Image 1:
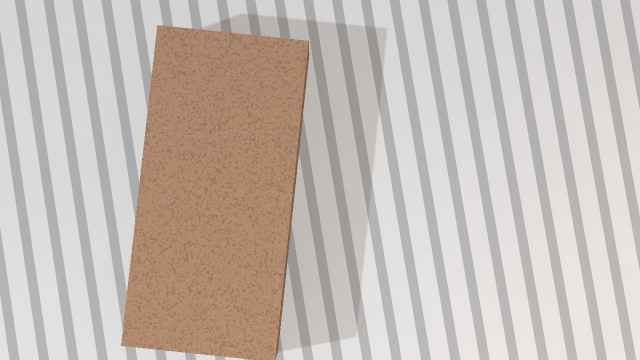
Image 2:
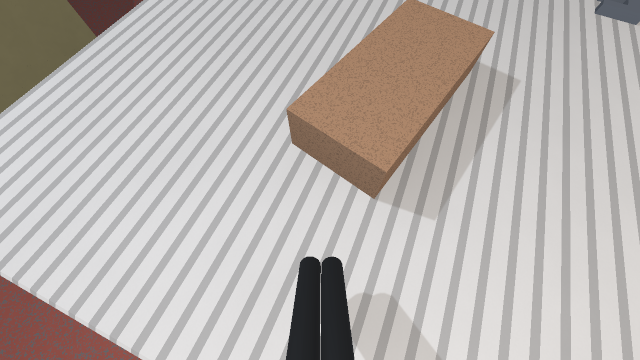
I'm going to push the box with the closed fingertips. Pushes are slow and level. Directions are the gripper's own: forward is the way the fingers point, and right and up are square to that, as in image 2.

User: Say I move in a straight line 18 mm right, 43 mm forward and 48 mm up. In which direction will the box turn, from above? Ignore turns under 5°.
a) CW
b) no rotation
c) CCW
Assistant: b

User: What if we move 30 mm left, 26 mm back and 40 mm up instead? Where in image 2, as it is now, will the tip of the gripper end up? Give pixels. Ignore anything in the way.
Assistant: (209, 204)

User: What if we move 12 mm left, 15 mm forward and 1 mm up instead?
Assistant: (295, 253)

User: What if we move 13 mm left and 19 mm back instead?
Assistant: (282, 310)
